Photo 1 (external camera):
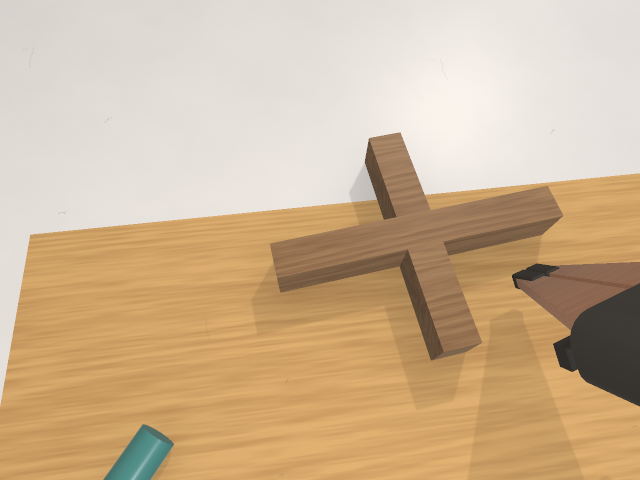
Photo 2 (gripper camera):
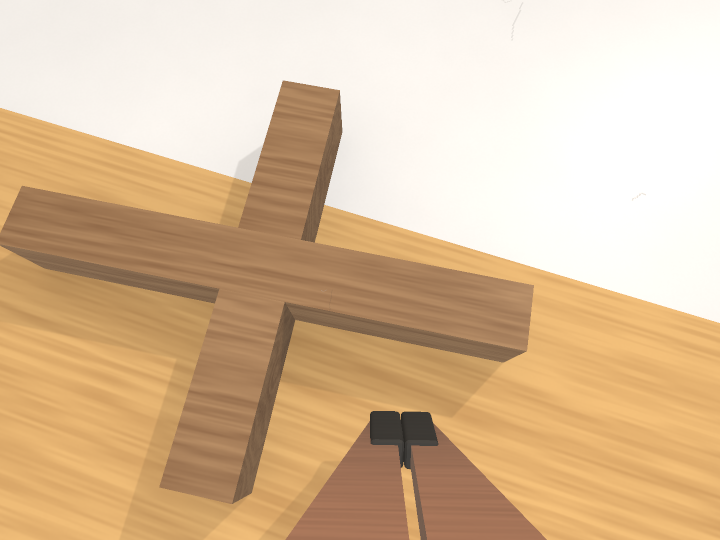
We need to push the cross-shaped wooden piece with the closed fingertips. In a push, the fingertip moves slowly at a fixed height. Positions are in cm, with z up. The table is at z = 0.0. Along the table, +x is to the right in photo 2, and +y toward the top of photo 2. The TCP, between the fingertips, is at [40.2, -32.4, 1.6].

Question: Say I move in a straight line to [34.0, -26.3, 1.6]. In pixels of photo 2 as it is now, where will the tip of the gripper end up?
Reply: [184, 206]

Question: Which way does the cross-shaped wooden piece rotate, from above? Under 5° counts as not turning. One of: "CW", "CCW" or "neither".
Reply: CW
